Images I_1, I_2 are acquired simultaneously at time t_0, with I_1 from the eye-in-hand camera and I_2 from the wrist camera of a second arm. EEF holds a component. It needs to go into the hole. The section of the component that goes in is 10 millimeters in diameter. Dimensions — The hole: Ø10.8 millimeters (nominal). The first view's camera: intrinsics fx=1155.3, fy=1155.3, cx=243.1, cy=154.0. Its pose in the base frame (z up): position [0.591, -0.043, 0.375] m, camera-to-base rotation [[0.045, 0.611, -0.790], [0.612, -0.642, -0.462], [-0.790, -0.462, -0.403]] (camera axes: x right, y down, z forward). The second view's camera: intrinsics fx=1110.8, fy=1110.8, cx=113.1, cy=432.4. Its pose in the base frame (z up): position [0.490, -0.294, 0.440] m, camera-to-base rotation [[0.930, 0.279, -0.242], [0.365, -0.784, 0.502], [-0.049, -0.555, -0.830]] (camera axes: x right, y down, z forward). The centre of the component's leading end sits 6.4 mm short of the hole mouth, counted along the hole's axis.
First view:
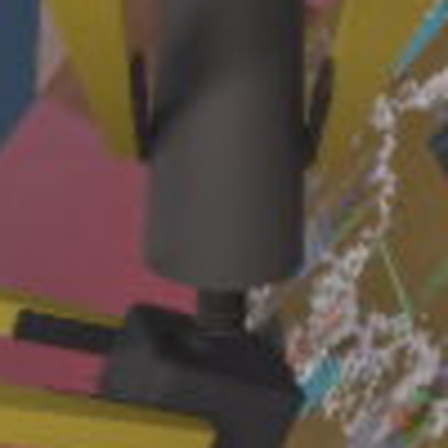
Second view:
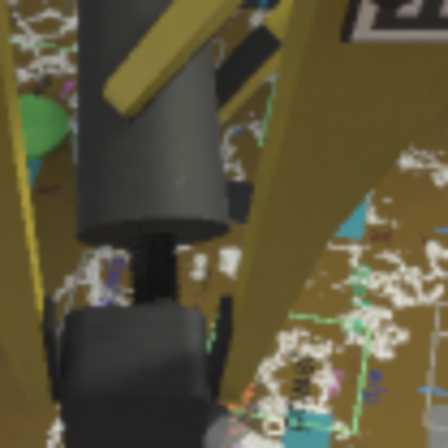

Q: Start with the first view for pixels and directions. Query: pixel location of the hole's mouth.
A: (190, 345)
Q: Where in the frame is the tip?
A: (220, 325)
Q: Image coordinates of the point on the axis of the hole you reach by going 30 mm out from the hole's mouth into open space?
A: (254, 206)
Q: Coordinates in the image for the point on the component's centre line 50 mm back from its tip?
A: (229, 65)
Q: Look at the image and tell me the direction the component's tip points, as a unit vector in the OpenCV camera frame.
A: [-0.04, 0.95, 0.32]
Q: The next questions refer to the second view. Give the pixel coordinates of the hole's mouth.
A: (147, 329)
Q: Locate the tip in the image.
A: (156, 307)
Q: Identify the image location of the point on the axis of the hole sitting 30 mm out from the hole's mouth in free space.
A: (145, 195)
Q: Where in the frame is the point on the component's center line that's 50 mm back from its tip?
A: (143, 48)
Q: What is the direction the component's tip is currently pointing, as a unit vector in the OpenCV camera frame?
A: [0.05, 1.00, -0.02]
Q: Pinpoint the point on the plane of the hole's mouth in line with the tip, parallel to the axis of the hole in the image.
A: (156, 337)
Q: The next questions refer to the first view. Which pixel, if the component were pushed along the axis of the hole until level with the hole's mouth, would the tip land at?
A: (207, 354)
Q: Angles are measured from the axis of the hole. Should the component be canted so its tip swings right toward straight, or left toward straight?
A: Left
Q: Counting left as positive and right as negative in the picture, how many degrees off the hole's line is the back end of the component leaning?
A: 20.9°
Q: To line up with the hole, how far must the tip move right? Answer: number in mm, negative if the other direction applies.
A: -3.7
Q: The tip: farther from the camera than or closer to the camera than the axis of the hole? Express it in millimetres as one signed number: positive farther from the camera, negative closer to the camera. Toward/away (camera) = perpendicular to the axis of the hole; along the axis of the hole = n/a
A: -0.3
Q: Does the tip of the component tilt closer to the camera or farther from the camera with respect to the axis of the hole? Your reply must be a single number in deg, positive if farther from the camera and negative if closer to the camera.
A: 8.0
